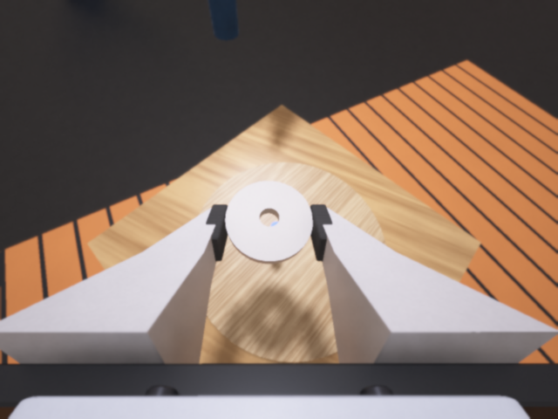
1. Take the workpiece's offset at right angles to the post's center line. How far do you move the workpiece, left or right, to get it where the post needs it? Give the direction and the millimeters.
3.9 mm right
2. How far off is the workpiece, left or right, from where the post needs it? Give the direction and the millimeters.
3.9 mm left
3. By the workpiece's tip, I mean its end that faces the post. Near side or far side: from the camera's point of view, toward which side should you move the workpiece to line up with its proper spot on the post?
Far side
